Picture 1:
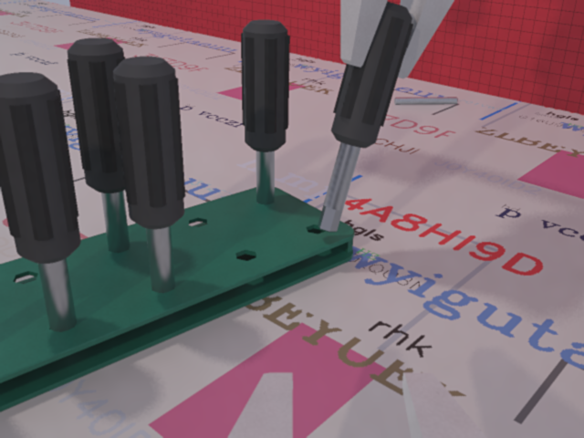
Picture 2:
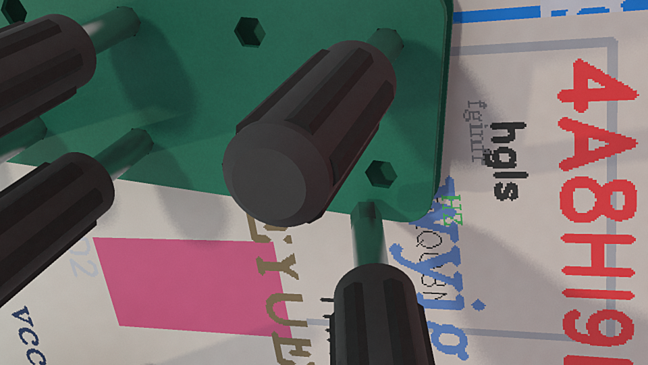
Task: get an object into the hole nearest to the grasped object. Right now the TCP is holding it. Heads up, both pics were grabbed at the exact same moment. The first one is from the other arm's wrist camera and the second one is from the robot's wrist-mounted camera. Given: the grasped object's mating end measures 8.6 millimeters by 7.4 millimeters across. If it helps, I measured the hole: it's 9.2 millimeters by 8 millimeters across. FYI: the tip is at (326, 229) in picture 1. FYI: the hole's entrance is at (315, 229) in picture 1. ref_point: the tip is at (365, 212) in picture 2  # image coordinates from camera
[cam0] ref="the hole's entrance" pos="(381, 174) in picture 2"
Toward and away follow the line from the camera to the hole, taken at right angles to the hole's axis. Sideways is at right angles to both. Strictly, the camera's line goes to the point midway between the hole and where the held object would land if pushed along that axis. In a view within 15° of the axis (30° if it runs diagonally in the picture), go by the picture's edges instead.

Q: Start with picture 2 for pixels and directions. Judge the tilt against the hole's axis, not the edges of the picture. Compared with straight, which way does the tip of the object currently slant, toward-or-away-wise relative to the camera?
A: Away from the camera
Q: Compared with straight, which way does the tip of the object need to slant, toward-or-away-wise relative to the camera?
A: Toward the camera
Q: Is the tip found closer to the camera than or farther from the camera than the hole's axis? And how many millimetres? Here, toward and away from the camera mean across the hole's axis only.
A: Farther, 10 mm
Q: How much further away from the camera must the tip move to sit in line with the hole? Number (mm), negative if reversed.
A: -10
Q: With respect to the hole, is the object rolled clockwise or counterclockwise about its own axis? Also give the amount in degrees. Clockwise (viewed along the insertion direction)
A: 0°
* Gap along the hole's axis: 5 mm
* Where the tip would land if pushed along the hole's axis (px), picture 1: (326, 239)
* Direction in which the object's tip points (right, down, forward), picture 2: [0.00, -0.45, 0.89]
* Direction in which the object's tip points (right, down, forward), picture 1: [-0.25, 0.94, 0.25]
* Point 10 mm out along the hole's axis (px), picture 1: (316, 208)
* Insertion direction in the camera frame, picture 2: [0.30, -0.43, 0.85]
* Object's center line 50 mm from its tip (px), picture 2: (377, 324)
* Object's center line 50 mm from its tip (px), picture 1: (360, 112)
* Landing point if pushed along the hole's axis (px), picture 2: (370, 204)
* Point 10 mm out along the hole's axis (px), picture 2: (372, 190)
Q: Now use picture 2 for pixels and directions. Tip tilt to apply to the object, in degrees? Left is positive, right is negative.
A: -16°
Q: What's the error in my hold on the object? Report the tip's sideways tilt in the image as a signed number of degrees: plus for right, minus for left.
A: -16°
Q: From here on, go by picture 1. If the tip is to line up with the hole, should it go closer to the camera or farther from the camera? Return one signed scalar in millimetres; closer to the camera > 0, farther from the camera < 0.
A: -9
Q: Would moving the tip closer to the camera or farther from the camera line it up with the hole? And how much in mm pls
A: Farther, 9 mm
